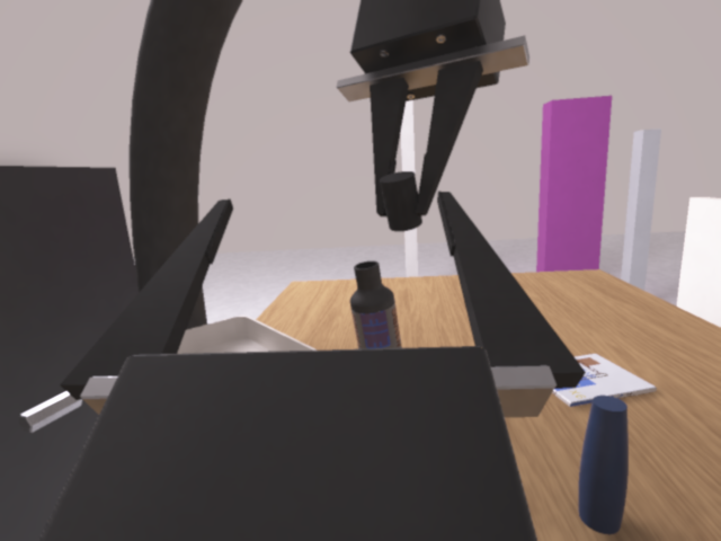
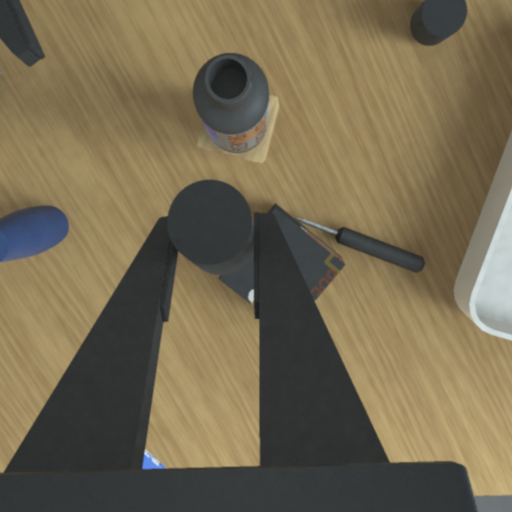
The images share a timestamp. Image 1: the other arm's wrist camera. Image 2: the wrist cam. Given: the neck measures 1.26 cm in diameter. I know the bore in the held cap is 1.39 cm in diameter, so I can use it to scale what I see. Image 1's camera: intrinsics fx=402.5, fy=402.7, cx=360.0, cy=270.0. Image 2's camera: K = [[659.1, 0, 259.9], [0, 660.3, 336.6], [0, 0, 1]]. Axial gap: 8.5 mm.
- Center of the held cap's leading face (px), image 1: [405, 225]
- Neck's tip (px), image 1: [366, 264]
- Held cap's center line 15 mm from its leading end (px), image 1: [401, 199]
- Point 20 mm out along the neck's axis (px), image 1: [359, 225]
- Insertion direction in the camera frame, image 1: [0.16, 0.93, 0.32]
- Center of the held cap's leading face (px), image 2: [220, 239]
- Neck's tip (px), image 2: [227, 78]
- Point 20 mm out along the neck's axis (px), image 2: [223, 59]
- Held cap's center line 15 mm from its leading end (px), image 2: [214, 230]
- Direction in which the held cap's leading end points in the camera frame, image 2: [0.03, -0.01, 1.00]
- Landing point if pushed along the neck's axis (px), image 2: [222, 238]
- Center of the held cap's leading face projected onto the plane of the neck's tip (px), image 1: [407, 239]
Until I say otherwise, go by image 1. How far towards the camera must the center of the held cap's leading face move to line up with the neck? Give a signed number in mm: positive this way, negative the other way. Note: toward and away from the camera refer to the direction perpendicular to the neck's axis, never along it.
+35
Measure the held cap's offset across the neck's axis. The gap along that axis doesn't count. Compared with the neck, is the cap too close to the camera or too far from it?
Too far
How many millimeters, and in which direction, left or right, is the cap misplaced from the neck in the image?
23 mm, right
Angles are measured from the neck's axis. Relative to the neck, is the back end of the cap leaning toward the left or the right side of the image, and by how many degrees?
Toward the left side, 3 degrees
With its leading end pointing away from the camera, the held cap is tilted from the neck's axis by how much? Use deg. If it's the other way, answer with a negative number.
+8
